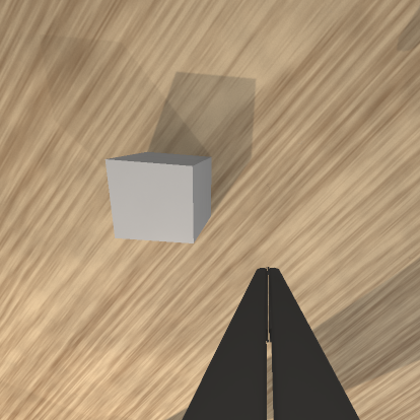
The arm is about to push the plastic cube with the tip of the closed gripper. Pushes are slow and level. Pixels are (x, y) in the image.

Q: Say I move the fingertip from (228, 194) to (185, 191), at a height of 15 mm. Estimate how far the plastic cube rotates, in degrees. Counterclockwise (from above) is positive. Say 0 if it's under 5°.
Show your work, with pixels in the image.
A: In the image, it goes mostly left.
The center of mass is at (168, 193). Projected to the push's height, it's at (173, 189).
The push's line passes through the center of mass.
Pushing left, through the center of mass, slides it with almost no turn.
Answer: 0
